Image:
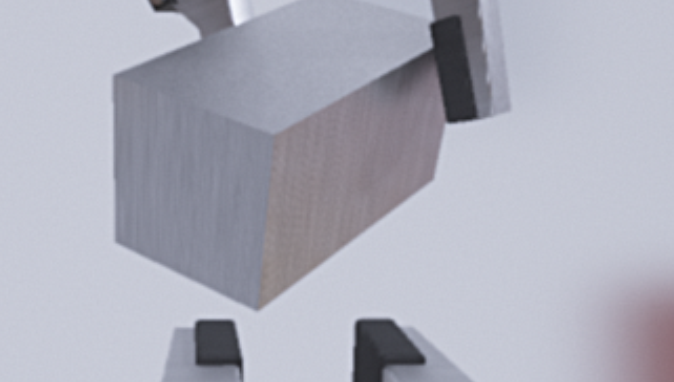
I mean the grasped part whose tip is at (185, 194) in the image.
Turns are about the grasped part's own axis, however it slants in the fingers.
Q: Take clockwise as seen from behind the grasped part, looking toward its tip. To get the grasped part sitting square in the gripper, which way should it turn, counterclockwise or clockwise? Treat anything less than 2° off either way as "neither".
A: Clockwise
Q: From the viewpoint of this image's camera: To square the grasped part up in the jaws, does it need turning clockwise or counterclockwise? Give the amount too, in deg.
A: Counterclockwise, 30°
